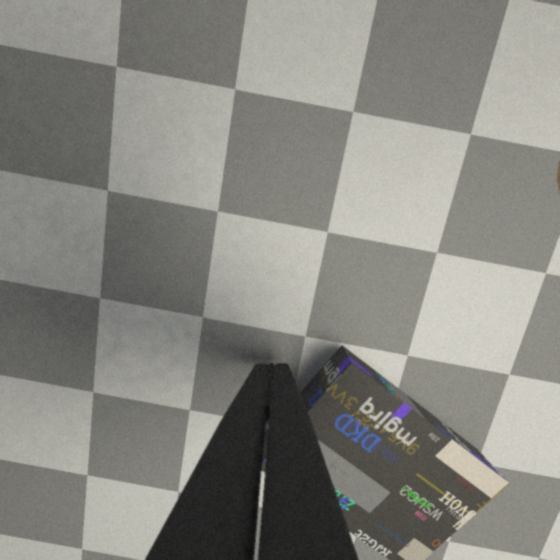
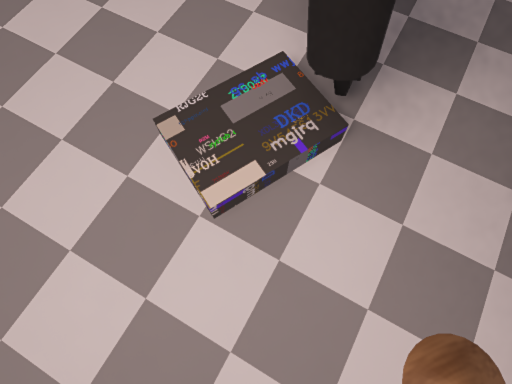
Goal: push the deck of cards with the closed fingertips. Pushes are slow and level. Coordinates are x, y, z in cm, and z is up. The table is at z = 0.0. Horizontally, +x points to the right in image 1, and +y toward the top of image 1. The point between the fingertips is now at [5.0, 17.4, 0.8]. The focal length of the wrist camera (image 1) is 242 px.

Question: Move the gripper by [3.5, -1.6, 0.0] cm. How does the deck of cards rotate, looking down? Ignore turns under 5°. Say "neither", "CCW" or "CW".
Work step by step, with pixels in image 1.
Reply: The push goes from [271, 369] to [343, 400].
In image 1, it goes mostly right.
The center of mass is at [375, 457].
The push's line passes above the center of mass.
Pushing right, above the center of mass, turns it clockwise.
Answer: CW

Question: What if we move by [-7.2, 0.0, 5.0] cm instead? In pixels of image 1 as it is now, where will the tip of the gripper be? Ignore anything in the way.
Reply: [11, 456]

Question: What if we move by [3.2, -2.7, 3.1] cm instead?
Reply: [354, 482]

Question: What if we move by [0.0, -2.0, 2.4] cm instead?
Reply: [268, 448]

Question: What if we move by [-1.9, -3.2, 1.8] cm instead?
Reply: [224, 459]

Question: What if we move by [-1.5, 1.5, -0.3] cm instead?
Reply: [242, 336]
